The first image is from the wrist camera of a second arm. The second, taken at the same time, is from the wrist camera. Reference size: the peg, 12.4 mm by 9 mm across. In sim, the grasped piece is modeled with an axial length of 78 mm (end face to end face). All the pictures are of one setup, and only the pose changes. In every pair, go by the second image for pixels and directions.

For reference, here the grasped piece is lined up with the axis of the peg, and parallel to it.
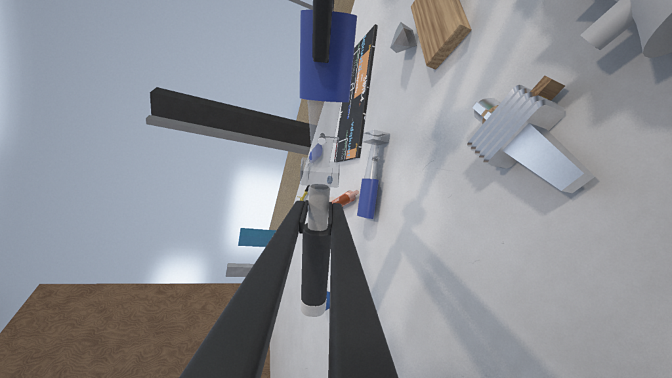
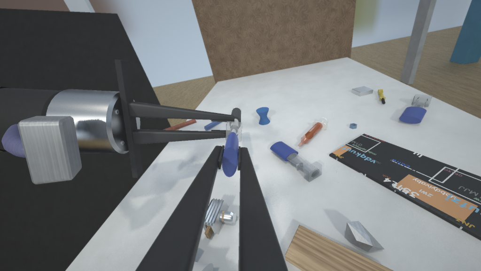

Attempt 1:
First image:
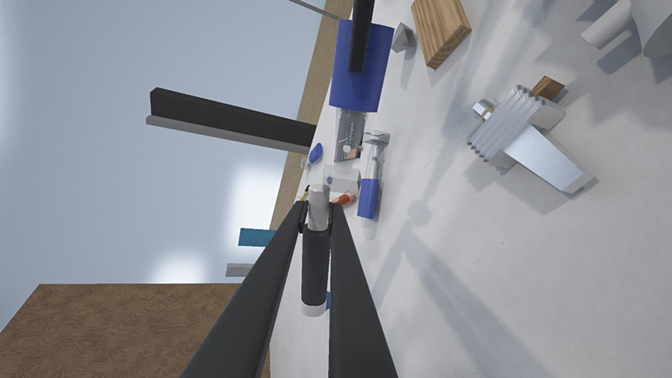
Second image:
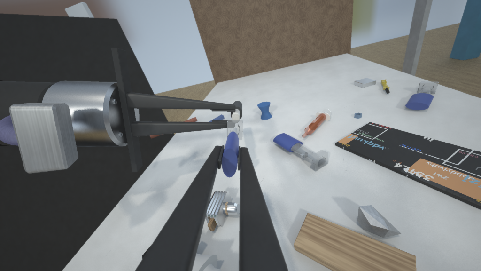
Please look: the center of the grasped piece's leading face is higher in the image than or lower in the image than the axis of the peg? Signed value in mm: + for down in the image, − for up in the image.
11.6
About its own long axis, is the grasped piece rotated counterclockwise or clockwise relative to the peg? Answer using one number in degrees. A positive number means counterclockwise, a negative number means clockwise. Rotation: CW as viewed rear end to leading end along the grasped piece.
-1
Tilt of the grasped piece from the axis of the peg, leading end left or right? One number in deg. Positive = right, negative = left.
1
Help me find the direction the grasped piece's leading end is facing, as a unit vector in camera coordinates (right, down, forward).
[0.03, -0.36, 0.93]

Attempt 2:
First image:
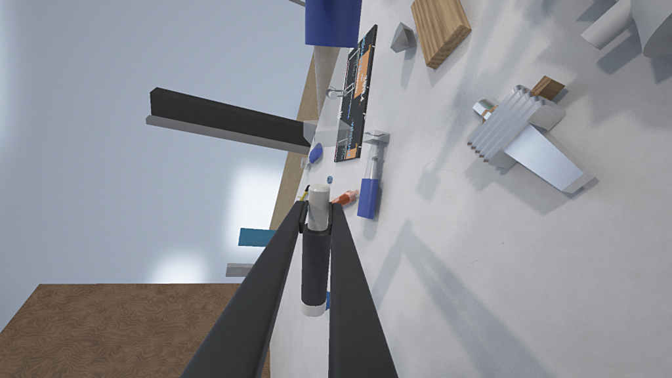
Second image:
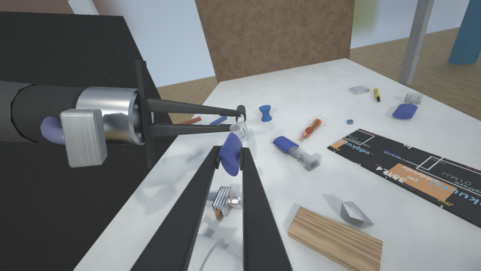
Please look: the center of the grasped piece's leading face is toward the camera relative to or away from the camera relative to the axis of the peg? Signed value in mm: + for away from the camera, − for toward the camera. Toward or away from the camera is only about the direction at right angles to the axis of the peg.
2.4
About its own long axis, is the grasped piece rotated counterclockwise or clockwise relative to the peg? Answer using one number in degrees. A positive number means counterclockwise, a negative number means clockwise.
25
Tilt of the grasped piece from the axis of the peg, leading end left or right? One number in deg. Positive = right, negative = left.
6
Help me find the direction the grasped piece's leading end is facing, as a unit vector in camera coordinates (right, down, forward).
[0.11, -0.31, 0.94]
